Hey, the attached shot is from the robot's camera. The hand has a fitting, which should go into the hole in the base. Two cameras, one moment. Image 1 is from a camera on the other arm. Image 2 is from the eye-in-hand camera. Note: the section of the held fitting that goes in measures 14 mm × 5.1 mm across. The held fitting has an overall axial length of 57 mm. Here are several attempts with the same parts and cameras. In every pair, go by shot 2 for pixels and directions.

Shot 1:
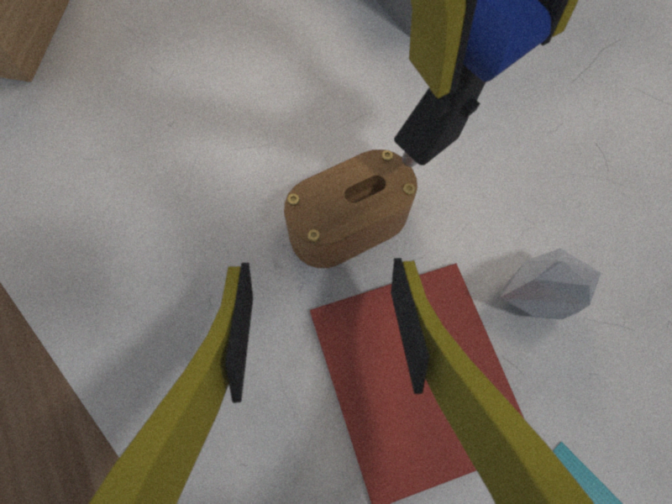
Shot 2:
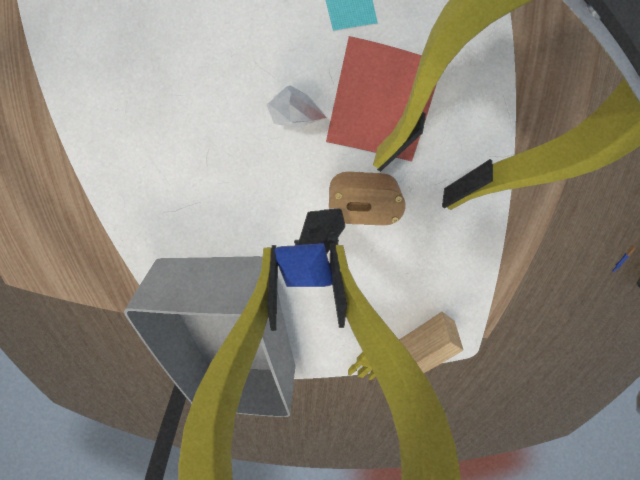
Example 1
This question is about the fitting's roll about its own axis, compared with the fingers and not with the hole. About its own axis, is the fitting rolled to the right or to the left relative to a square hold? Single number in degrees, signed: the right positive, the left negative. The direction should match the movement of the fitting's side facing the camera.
-16
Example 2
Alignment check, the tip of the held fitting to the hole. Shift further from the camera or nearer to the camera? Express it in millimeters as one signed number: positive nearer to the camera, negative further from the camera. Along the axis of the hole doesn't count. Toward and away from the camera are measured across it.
-3.4
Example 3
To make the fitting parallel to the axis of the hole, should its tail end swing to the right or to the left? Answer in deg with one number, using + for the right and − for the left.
12

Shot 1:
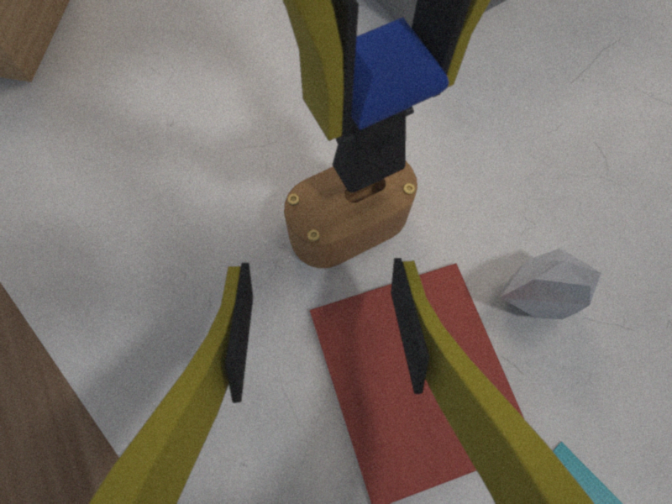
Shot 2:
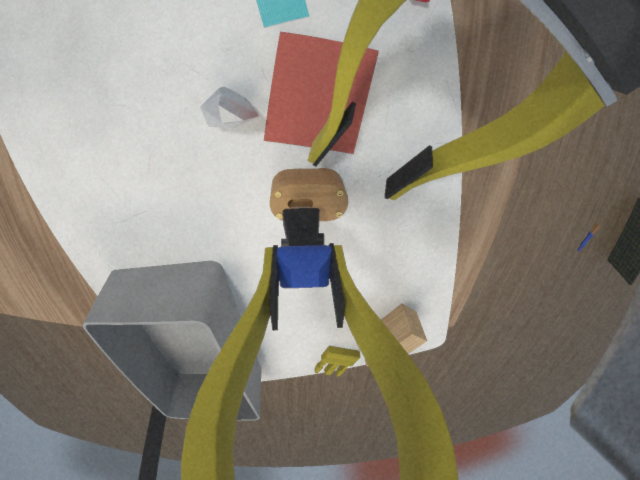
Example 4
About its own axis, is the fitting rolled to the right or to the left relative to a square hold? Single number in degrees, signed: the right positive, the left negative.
0
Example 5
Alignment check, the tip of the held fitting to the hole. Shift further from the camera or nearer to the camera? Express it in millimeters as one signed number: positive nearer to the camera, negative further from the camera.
0.0
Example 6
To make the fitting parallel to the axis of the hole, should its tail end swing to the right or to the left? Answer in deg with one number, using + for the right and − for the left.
0

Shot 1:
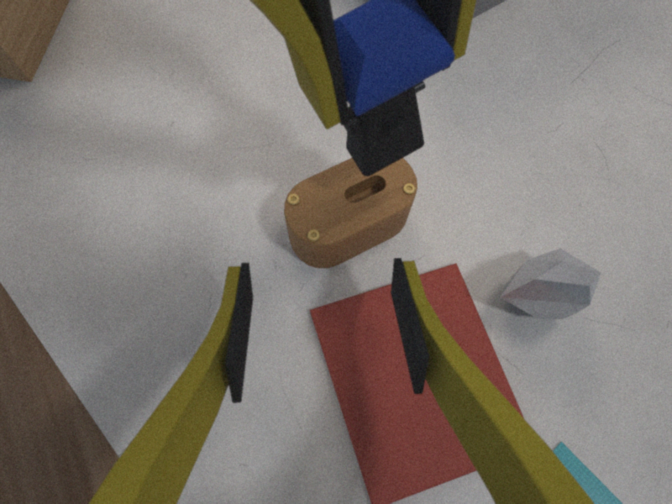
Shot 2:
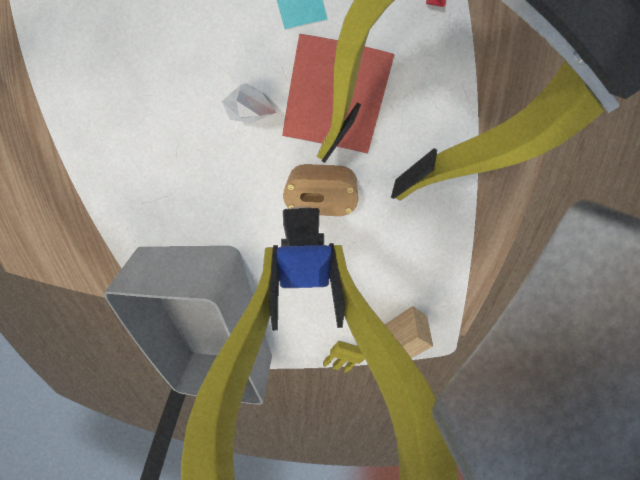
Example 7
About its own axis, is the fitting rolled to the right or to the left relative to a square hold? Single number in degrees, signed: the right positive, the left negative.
0
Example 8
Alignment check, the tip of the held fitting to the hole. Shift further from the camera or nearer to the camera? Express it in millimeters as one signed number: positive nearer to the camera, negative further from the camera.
-0.4
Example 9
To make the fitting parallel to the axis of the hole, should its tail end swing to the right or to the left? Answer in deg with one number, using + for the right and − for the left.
-8

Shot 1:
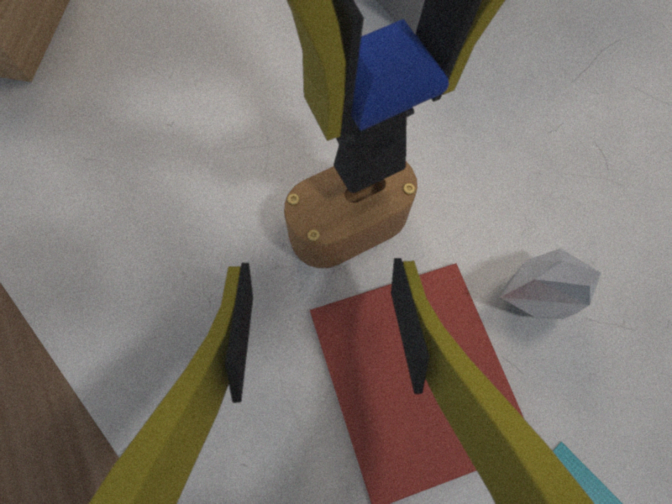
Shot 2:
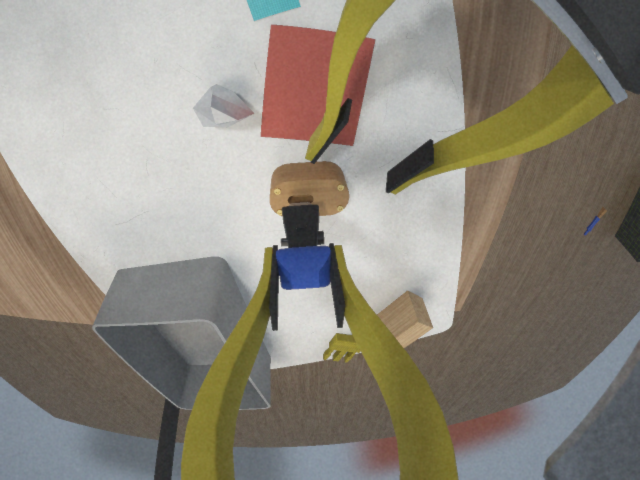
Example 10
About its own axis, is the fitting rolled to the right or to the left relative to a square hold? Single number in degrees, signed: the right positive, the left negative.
-3
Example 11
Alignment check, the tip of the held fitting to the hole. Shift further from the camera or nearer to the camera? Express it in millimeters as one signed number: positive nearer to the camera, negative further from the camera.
0.1
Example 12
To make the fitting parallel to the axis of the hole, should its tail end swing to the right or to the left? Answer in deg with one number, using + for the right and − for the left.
0

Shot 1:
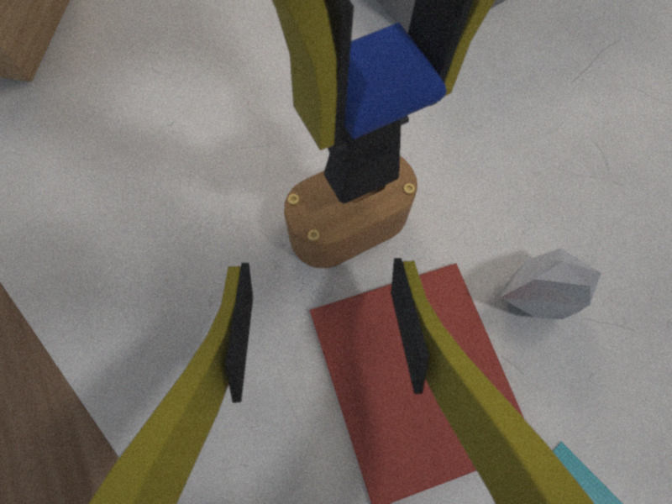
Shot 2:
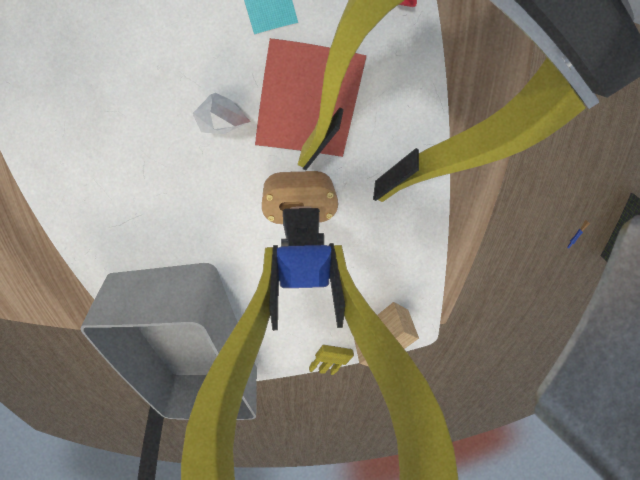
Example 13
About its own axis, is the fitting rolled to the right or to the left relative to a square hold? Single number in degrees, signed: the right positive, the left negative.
0
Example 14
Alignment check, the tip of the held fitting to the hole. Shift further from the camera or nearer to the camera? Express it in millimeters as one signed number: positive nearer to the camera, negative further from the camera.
-3.3
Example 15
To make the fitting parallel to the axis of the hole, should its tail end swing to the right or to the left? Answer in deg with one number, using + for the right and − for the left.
1
